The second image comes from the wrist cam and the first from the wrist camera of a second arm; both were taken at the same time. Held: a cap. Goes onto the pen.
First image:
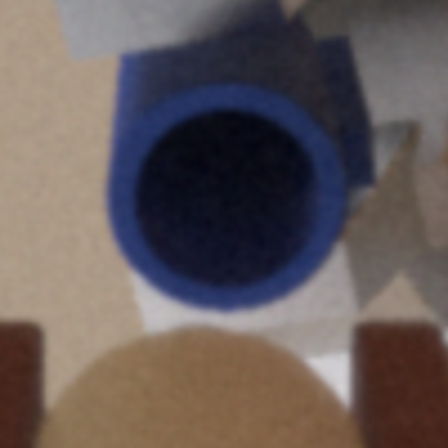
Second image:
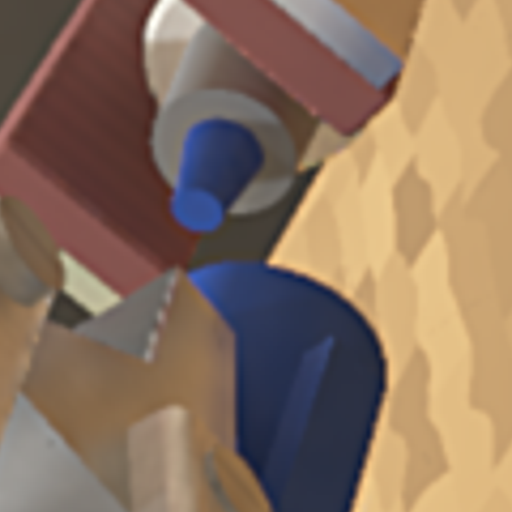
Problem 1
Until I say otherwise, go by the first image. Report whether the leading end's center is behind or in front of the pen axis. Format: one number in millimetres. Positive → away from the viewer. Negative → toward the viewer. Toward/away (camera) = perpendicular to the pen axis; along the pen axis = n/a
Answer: -8
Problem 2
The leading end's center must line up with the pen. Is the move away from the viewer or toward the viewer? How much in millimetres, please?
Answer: Away, 8 mm
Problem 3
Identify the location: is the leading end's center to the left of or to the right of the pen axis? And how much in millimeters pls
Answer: Right, 2 mm
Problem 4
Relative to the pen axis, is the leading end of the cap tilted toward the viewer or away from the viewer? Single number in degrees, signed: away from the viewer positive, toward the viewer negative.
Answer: 0.0
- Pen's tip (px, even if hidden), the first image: (196, 365)
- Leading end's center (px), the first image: (226, 199)
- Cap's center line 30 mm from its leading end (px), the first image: (219, 86)
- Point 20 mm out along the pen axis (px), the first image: (194, 265)
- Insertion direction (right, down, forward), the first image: [0.00, 0.39, -0.92]
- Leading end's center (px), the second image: (268, 356)
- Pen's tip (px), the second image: (197, 210)
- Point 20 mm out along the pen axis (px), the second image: (111, 400)
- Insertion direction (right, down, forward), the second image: [0.25, -0.43, 0.87]
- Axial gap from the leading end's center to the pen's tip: 10 mm
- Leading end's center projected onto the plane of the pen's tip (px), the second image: (301, 265)
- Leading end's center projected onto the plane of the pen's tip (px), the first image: (229, 246)
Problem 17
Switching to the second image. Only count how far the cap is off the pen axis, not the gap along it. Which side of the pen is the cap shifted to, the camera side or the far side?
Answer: The far side, 1 mm.
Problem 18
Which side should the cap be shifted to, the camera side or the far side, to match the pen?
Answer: The camera side, 1 mm.
